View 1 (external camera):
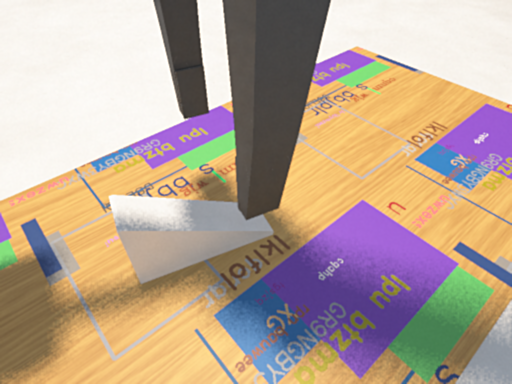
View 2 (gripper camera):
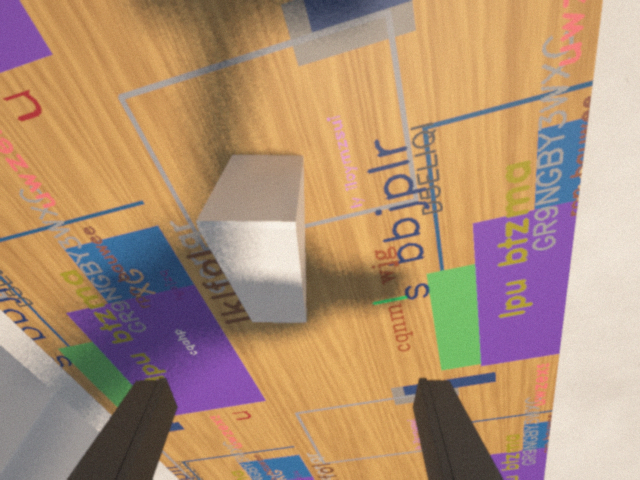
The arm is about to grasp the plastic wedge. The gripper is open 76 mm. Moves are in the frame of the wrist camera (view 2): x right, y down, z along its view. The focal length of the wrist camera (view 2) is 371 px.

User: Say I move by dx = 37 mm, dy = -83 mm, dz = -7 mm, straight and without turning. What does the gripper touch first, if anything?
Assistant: The plastic wedge

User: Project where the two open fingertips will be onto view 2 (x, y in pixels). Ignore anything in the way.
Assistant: (287, 121) and (546, 119)

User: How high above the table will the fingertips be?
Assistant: 10 mm
